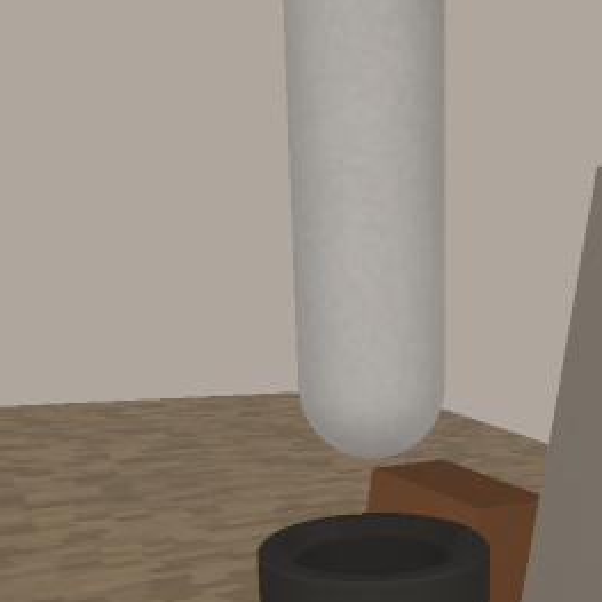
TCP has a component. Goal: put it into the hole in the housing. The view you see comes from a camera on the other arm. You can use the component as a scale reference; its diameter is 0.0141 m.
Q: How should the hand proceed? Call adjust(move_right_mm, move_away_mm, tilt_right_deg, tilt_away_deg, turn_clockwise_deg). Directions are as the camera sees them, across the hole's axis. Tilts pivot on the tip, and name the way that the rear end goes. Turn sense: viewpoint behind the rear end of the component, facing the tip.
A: adjust(-0.2, -0.1, 0, 0, 0)
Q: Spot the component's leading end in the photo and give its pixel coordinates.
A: [373, 455]
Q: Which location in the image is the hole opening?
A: [373, 544]
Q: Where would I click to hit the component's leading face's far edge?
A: [373, 452]
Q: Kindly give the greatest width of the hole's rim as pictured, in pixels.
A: 158
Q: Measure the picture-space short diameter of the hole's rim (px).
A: 48
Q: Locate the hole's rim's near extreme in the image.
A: [374, 569]
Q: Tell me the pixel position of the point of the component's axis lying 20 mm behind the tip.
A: [369, 245]
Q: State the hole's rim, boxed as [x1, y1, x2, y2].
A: [294, 521, 452, 569]
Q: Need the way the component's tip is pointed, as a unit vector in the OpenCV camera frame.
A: [0.00, 0.95, 0.30]
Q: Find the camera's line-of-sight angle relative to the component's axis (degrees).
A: 76.9
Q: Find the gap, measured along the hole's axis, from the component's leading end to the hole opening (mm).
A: 9.0
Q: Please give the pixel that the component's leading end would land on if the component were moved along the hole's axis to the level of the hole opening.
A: [375, 543]
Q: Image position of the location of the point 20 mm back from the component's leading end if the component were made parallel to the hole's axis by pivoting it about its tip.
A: [368, 245]
